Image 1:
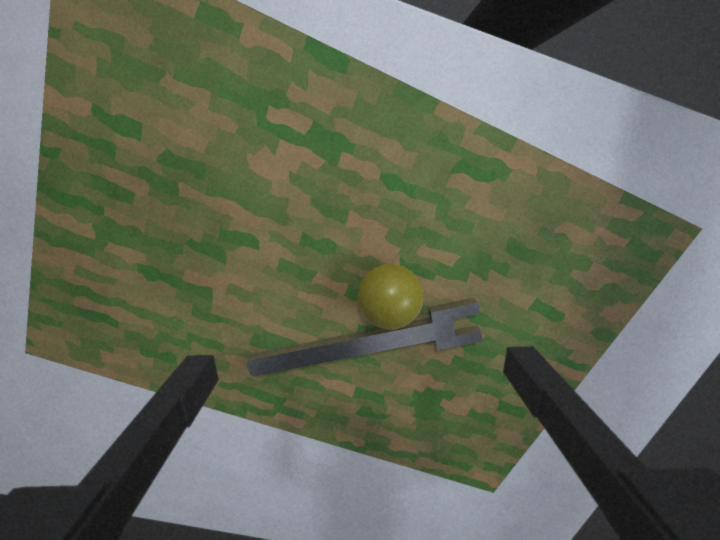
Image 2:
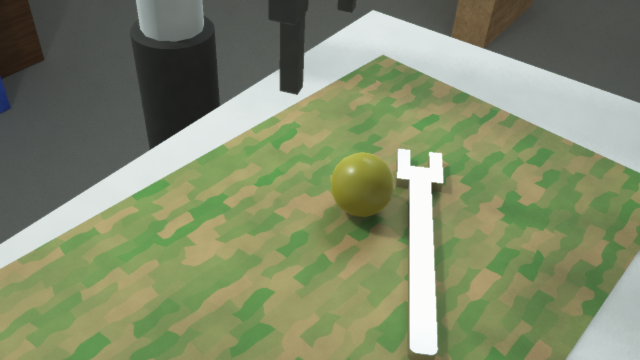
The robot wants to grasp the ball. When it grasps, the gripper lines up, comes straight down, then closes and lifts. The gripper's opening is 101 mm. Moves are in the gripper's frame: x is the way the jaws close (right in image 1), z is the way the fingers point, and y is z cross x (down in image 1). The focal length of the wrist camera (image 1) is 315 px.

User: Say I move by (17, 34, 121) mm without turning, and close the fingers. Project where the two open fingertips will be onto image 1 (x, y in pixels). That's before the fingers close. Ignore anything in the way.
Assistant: (314, 302) and (449, 299)

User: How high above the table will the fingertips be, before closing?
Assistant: 28 mm

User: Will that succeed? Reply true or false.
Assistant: true
